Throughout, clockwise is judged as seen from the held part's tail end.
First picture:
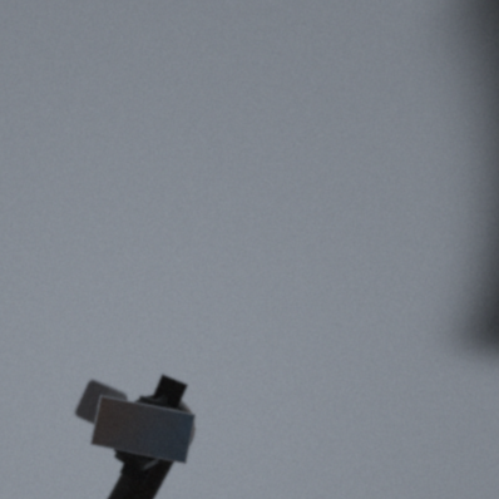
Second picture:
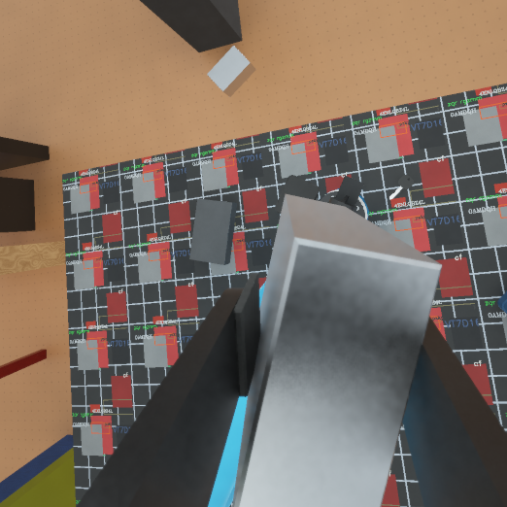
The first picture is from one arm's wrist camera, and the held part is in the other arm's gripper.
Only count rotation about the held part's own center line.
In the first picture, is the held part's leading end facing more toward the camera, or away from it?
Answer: toward
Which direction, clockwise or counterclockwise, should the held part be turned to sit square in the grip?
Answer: counterclockwise
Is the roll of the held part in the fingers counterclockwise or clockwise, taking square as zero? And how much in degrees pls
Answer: clockwise, 11.9°
